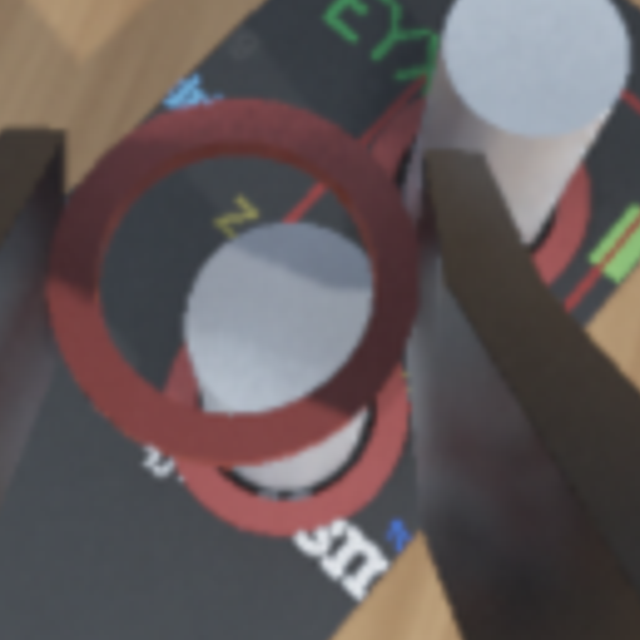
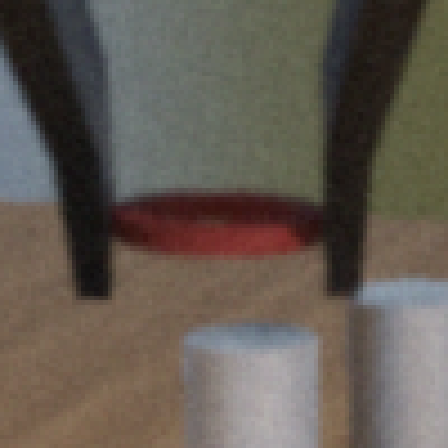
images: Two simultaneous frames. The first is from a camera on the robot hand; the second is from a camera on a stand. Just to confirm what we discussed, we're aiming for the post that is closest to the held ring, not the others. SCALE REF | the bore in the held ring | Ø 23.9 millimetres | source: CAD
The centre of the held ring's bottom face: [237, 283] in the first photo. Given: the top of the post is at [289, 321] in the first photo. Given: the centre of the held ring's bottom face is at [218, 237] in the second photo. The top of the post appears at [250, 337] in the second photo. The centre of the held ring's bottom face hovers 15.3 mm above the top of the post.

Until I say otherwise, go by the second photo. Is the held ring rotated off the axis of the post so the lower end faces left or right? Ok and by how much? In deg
2° left

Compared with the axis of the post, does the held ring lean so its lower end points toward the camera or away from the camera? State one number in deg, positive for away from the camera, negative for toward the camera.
0
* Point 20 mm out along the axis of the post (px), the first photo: [290, 273]
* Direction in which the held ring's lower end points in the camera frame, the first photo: [-0.13, 0.36, 0.92]
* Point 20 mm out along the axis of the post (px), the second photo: [248, 206]
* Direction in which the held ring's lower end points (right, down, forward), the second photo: [-0.02, 0.99, 0.17]
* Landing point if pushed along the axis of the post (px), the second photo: [219, 337]
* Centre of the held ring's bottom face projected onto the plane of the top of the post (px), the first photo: [241, 319]
